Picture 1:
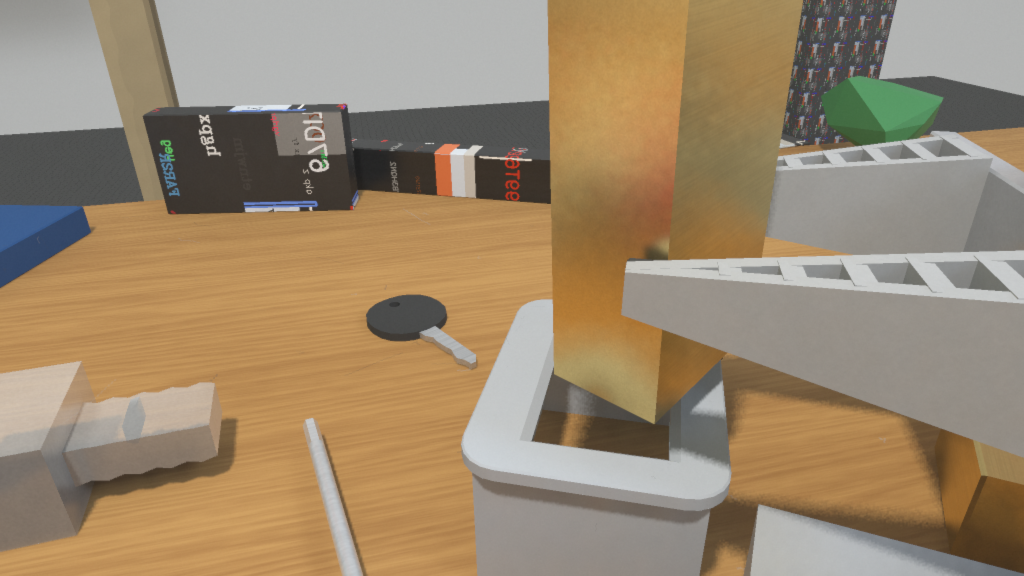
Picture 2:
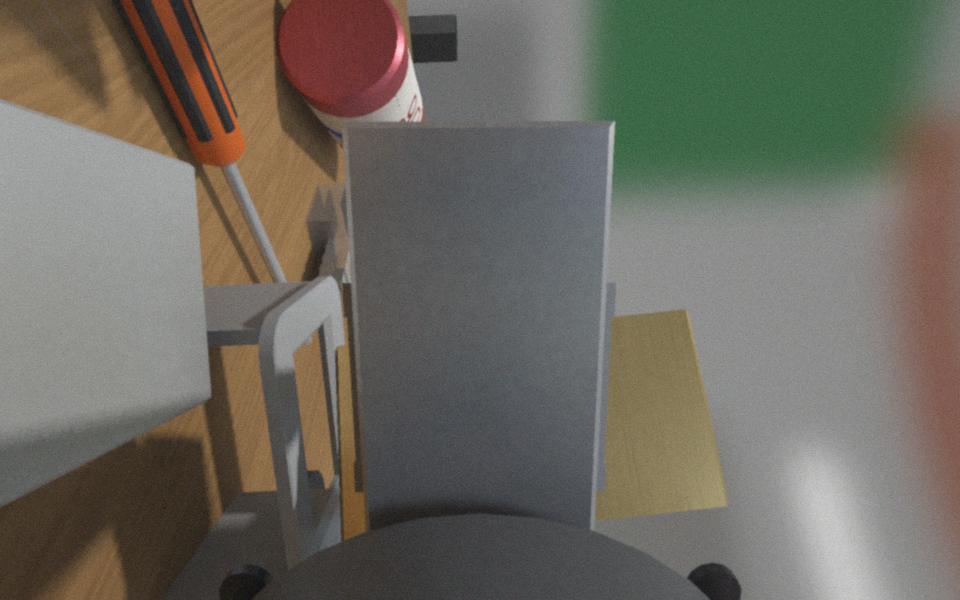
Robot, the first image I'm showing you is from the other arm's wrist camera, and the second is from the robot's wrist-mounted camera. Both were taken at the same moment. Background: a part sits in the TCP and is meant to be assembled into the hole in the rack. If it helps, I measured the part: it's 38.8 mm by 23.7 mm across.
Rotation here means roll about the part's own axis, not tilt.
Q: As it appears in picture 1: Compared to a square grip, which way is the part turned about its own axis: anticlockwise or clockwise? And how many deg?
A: Clockwise, 30 deg
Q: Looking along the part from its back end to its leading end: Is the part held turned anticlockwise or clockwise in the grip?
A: Clockwise
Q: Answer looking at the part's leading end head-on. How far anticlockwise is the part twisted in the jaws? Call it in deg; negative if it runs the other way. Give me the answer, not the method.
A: 30
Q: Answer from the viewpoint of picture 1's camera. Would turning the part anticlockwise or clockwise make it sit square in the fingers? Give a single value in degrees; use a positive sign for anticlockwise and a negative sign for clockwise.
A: 30
